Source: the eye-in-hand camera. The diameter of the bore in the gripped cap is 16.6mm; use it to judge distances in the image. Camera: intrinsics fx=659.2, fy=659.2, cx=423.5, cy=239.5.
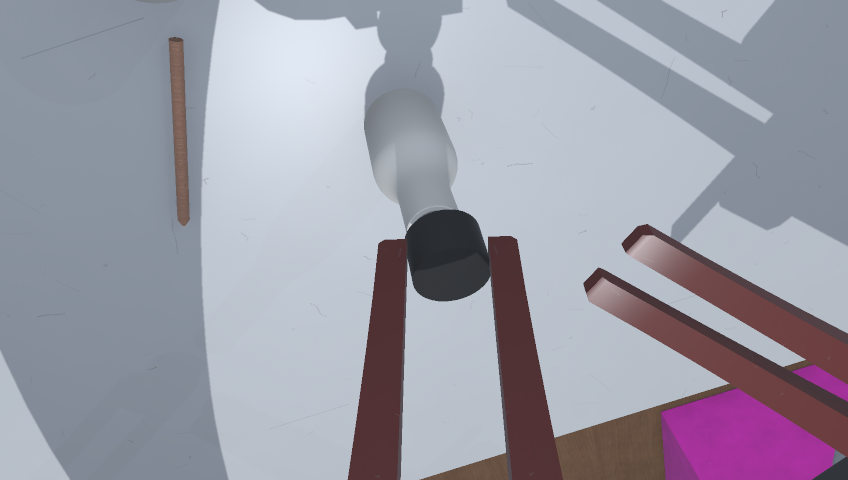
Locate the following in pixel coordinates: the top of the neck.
(435, 230)
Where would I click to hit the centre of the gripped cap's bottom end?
(442, 236)
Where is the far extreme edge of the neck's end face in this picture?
(442, 251)
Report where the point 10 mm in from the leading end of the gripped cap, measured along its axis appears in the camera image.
(449, 265)
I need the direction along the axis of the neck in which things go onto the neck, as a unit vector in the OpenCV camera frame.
[-0.16, -0.57, 0.80]
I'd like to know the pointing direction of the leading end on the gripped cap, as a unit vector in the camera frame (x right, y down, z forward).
[-0.17, -0.71, 0.68]
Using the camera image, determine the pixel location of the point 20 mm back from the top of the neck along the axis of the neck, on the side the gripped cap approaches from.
(449, 274)
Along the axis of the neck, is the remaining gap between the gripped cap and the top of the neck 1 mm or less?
no
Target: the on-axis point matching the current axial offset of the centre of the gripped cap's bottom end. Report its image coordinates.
(443, 255)
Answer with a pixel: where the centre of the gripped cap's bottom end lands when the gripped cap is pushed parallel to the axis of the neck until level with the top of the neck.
(434, 211)
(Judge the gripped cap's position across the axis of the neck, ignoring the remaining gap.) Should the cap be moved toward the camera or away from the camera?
away from the camera
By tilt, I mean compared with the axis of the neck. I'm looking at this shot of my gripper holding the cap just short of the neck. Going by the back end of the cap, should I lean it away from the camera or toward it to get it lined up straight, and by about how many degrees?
Toward the camera, 11°
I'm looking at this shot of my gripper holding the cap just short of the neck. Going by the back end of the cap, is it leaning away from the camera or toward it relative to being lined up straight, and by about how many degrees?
Away from the camera, 11°
